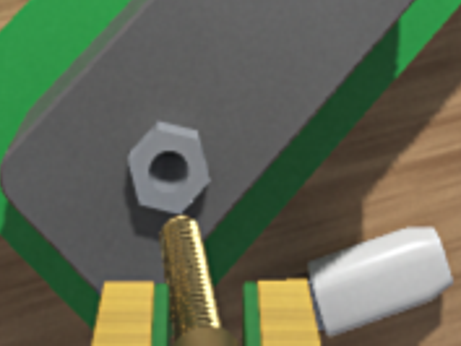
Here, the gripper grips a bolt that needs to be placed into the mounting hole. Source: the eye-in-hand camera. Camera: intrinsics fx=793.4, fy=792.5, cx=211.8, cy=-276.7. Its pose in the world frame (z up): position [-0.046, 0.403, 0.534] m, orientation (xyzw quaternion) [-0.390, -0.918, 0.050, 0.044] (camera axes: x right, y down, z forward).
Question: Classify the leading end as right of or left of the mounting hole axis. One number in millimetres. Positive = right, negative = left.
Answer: +1.8
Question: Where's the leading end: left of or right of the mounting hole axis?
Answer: right
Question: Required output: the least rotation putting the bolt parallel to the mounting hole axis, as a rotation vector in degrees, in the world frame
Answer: [12, -2, 0]
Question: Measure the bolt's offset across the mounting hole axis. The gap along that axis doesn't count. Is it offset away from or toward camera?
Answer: Toward
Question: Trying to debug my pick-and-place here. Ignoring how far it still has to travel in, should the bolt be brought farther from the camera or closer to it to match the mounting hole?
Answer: Farther
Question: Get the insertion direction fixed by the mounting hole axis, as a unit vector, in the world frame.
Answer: [0.00, 0.00, -1.00]
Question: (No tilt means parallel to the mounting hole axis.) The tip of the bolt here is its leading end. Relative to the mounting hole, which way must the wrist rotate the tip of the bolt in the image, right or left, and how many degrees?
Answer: Right, 7 degrees
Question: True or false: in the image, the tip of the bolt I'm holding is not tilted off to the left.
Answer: False
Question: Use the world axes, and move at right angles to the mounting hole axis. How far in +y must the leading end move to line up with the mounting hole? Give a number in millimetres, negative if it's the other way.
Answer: -0.3
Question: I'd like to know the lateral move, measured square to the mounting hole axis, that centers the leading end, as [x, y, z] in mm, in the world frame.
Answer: [2.3, -0.3, 0.0]
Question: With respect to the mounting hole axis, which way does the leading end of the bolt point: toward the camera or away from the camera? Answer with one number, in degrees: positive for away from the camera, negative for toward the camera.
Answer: -10
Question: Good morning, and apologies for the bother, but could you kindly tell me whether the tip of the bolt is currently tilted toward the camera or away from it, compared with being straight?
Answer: Toward
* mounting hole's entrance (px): (168, 171)
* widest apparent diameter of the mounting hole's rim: 43 px
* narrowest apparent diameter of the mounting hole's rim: 40 px
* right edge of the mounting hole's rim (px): (188, 171)
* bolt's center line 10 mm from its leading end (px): (189, 287)
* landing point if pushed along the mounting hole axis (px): (179, 162)
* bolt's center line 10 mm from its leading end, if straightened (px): (179, 274)
